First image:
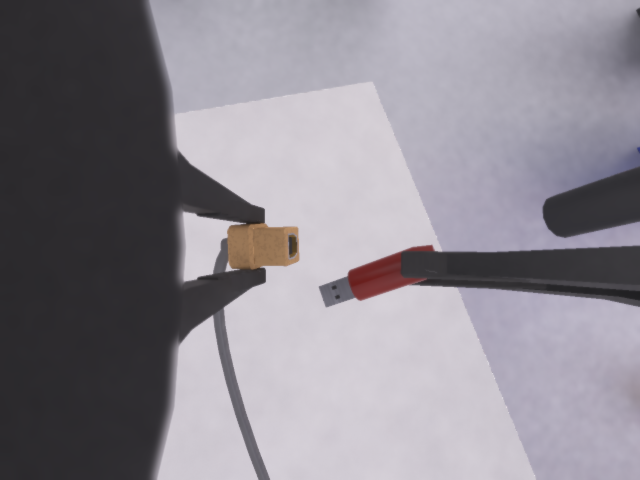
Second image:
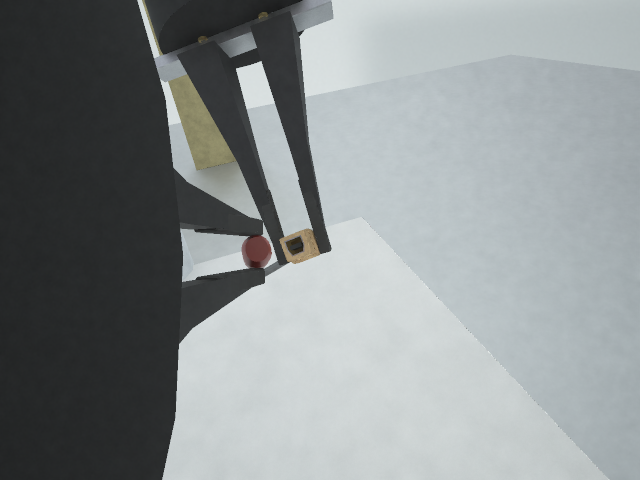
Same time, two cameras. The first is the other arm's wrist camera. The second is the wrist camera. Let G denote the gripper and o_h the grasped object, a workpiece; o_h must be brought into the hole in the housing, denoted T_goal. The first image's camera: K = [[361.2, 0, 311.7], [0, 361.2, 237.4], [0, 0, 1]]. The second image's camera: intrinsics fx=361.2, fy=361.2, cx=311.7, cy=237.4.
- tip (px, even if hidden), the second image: (255, 258)
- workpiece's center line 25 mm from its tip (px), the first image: (388, 273)
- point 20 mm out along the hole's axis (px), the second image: (285, 246)
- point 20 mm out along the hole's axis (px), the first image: (344, 245)
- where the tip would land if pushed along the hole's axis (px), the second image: (263, 258)
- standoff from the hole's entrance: 12.3 mm
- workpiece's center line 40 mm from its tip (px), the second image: (256, 249)
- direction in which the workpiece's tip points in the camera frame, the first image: [-0.87, 0.36, 0.33]
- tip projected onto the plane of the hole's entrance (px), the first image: (294, 294)
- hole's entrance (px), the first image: (292, 245)
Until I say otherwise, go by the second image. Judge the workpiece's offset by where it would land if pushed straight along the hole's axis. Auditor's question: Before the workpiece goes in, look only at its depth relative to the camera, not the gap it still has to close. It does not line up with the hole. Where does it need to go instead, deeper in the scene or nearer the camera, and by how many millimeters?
Nearer the camera, 17.7 mm
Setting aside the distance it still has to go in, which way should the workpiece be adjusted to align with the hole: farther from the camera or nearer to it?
Nearer
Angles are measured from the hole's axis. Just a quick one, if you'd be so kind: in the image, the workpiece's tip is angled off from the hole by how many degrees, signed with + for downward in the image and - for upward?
+6°
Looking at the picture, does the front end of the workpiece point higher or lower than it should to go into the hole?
lower
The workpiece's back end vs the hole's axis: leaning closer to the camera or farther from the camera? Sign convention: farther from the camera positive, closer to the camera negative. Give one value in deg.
-20
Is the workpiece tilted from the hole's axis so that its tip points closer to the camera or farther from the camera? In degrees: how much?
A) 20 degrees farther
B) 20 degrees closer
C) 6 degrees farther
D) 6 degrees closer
A
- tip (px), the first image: (325, 295)
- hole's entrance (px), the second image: (295, 246)
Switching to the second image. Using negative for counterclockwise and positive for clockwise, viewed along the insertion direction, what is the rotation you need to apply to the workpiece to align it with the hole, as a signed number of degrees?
-6°
